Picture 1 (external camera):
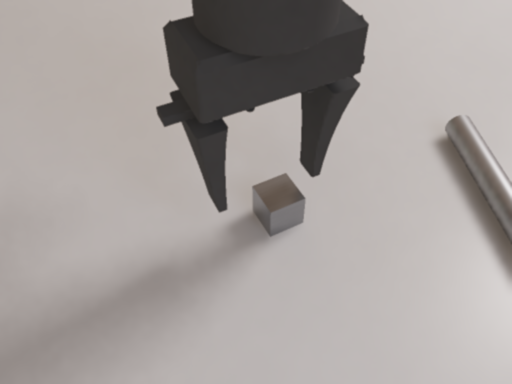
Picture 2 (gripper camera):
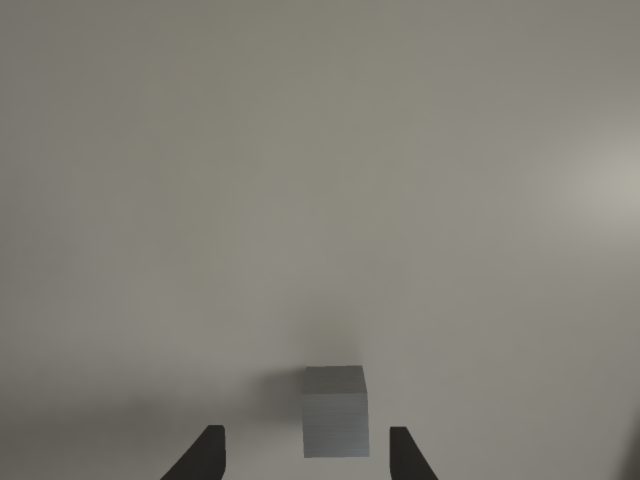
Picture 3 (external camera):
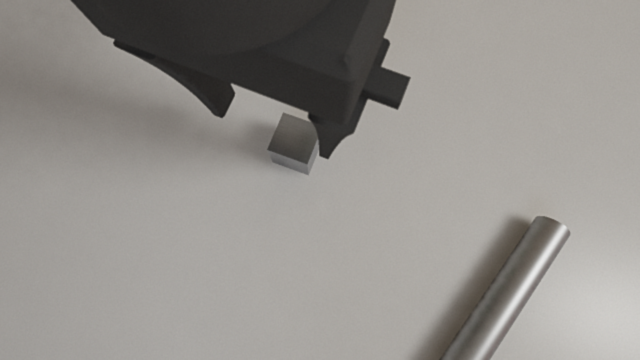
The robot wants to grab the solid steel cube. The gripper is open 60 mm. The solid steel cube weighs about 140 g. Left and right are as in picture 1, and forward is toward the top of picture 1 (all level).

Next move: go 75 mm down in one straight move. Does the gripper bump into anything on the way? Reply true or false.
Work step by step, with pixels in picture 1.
Path of the gripper's tip: (265, 185) to (264, 251)
Height above the table: 39 mm to -36 mm
After 40 mm, a finger hits the table at (297, 201).
Answer: true
